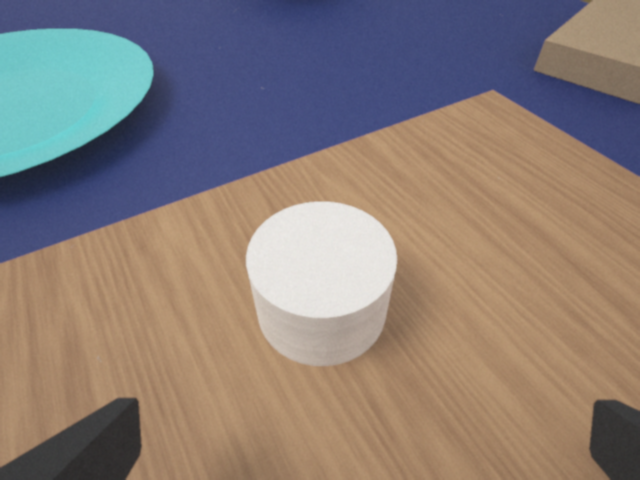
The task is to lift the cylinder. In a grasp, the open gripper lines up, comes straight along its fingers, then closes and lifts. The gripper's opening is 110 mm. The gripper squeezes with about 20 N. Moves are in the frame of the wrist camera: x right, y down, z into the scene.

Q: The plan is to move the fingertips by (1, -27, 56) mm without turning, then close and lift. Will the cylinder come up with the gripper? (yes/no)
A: yes
